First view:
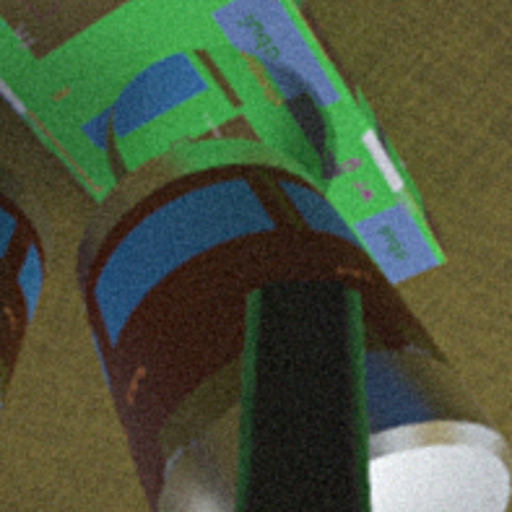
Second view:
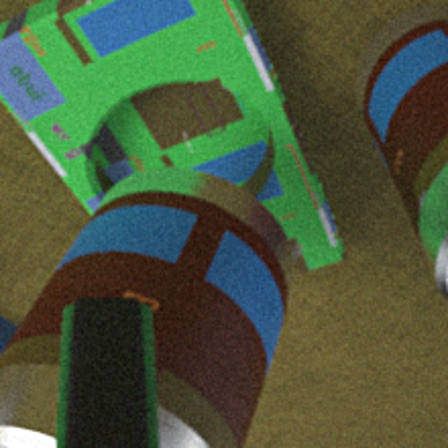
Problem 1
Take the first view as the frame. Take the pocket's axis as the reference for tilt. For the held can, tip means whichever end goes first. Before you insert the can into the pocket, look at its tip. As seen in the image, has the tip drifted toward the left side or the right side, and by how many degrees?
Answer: The left side, 21 degrees
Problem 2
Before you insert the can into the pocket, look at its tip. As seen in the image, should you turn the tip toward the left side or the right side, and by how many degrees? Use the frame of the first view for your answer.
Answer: The right side, 21 degrees
